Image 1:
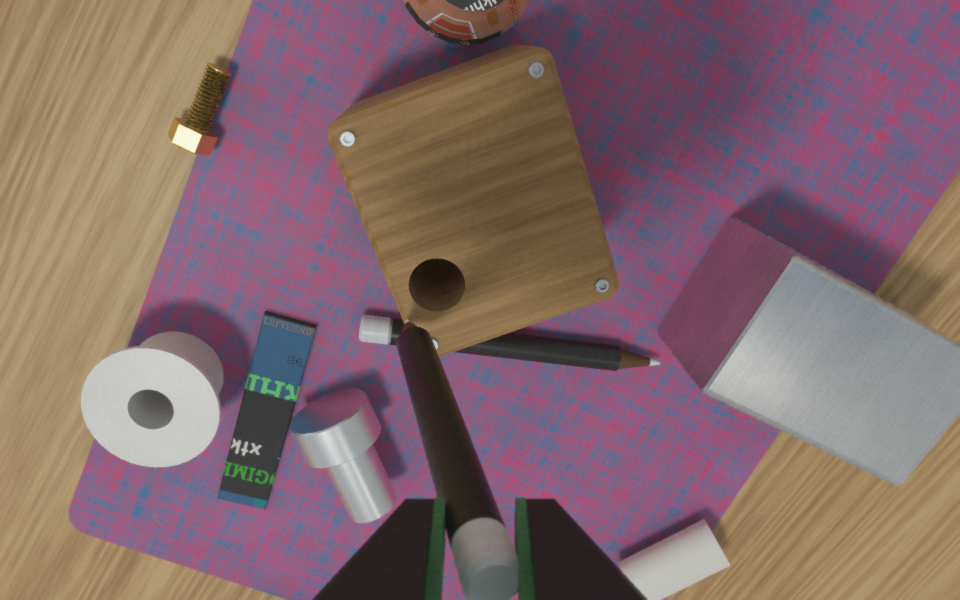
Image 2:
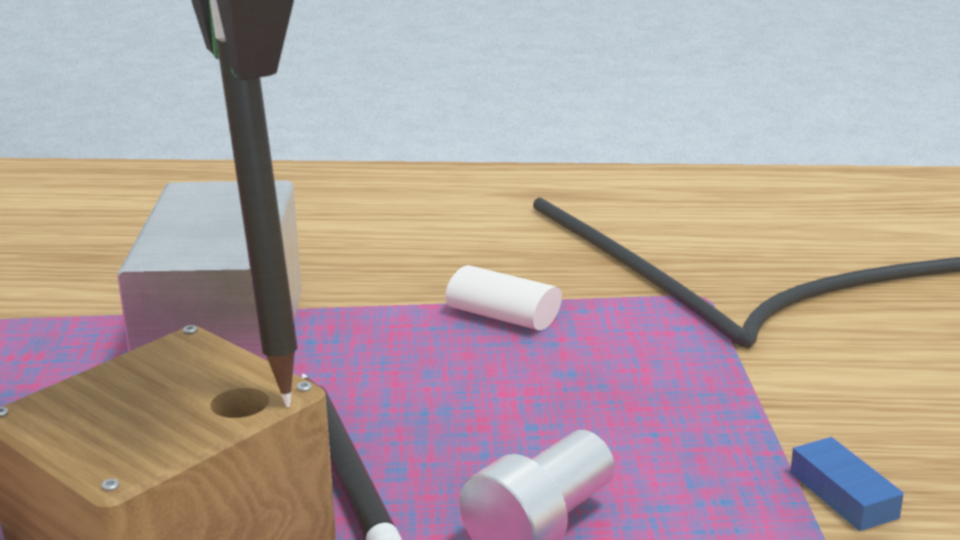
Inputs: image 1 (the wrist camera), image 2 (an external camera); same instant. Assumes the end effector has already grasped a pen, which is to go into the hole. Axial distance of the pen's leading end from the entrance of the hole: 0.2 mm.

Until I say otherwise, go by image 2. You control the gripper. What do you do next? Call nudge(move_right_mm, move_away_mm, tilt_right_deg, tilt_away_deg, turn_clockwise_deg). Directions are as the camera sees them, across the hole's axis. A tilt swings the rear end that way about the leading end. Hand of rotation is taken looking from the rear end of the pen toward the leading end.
nudge(-13.0, 5.2, 3, -8, 0)

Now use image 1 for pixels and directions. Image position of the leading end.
(407, 321)

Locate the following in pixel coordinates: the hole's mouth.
(436, 285)

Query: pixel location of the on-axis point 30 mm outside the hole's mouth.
(438, 323)

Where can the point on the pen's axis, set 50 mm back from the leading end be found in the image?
(432, 398)

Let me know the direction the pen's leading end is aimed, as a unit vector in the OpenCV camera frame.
[-0.21, -0.33, 0.92]

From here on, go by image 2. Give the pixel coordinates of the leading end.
(288, 406)

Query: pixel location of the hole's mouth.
(239, 402)

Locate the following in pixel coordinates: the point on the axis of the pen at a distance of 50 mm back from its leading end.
(263, 233)

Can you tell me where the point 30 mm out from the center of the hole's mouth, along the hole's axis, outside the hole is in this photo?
(229, 306)

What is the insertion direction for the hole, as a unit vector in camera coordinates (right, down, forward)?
[0.01, 0.90, 0.43]

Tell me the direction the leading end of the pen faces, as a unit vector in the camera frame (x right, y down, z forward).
[0.08, 0.95, 0.31]

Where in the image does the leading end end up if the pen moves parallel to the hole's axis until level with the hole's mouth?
(288, 406)

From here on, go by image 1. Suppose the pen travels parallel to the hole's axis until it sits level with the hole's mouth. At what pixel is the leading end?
(407, 320)
